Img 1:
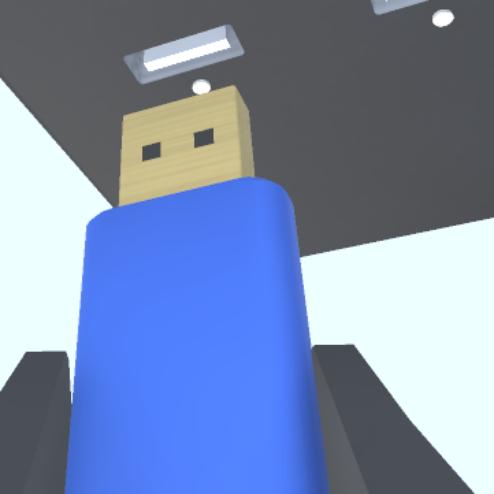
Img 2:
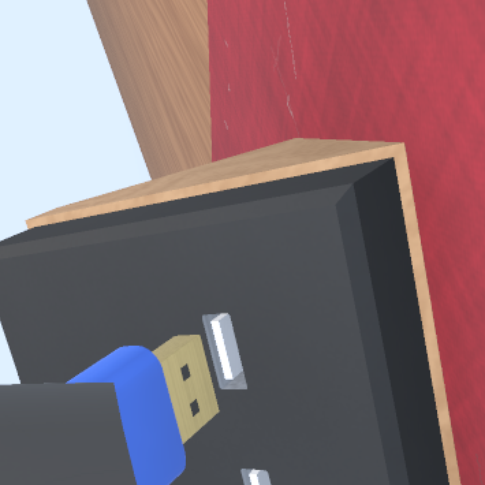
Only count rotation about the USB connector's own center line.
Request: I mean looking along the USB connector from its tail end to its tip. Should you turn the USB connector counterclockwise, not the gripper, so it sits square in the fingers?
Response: No

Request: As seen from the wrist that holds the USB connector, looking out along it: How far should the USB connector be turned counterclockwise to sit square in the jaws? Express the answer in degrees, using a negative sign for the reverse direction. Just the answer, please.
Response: -21
